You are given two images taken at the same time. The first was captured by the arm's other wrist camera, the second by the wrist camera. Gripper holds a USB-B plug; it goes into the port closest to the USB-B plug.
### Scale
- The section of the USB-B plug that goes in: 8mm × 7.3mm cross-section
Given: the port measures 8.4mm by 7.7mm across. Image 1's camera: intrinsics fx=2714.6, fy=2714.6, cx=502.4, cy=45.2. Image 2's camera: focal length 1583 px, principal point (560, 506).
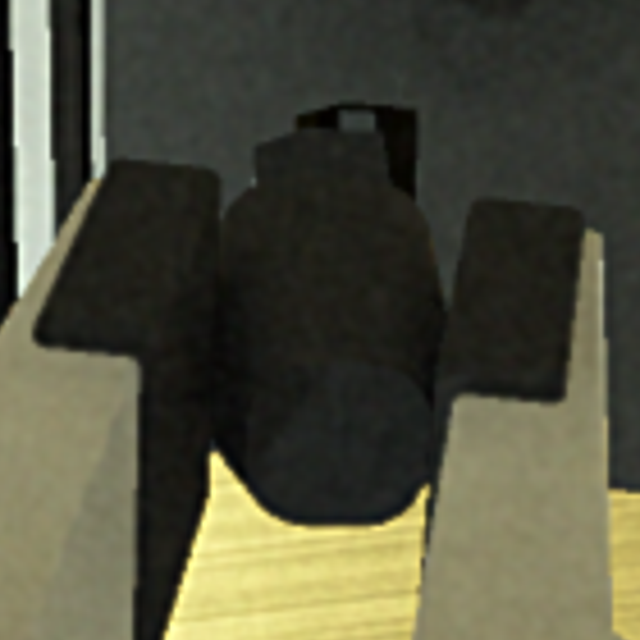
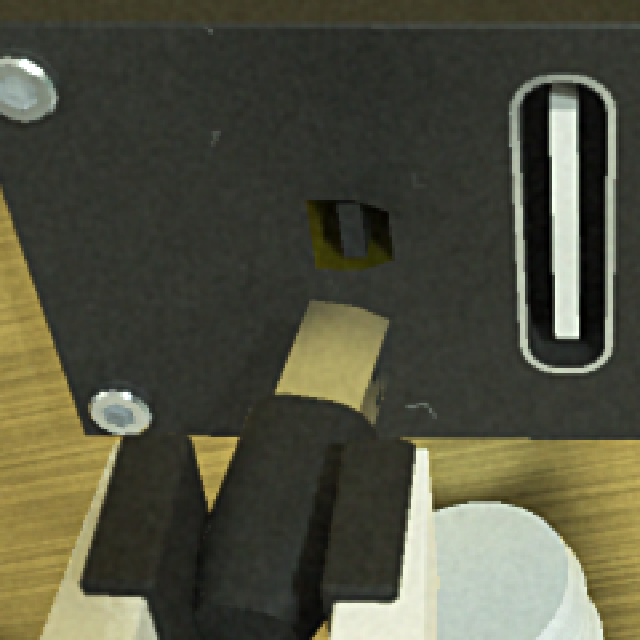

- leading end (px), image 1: (314, 191)
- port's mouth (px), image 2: (351, 235)
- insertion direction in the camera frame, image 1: [0.08, -0.42, 0.90]

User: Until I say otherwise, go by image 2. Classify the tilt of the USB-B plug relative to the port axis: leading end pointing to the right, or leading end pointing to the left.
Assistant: right

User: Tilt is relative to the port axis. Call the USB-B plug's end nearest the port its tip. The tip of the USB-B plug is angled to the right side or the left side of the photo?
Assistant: It is angled to the right side.

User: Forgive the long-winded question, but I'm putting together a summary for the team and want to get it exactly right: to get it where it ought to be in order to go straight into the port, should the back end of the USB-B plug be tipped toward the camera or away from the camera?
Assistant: Toward
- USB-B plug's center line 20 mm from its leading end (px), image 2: (292, 508)
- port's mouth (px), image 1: (354, 163)
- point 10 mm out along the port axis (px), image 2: (338, 305)
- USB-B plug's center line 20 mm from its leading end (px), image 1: (327, 334)

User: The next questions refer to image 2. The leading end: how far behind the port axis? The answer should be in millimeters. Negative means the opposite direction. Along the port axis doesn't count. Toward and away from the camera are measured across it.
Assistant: 2.9

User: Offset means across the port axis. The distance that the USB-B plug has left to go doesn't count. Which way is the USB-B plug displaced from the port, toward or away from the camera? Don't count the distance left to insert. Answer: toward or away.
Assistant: away
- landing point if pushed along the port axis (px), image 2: (366, 262)
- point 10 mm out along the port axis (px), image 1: (332, 242)
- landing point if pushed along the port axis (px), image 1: (337, 115)
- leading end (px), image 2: (355, 332)
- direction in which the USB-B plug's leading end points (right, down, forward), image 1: [-0.10, -0.31, 0.94]
